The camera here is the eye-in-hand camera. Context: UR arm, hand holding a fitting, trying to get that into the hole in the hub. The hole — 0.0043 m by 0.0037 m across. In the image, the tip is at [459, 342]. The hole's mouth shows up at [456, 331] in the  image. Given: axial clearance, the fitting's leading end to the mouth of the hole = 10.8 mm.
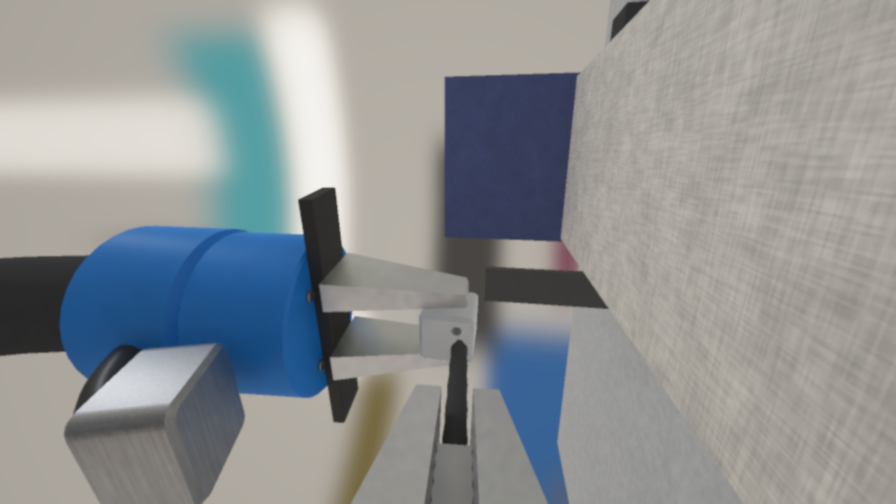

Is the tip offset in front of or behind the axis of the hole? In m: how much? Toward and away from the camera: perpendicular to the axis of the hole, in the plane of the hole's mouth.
0.0037 m in front

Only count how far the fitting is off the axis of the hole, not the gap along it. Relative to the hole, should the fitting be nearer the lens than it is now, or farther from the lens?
Farther

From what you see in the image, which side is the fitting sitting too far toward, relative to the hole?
The right

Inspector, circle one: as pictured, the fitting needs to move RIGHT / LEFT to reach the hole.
Left

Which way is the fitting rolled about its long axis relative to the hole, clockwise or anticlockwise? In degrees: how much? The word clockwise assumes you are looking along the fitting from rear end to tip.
Hard to tell from this view: probably between 23° clockwise and 6° anticlockwise. A closer look or another angle would help.

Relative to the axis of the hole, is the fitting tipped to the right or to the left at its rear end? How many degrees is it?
4° right

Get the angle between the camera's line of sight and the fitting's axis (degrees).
28

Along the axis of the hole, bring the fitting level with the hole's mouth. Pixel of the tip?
[463, 325]

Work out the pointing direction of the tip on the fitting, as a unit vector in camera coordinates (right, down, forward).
[0.06, -0.22, 0.97]

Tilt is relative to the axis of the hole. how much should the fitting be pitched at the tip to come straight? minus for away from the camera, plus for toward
+11°

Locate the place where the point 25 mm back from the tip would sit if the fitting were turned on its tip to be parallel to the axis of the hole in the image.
[448, 397]
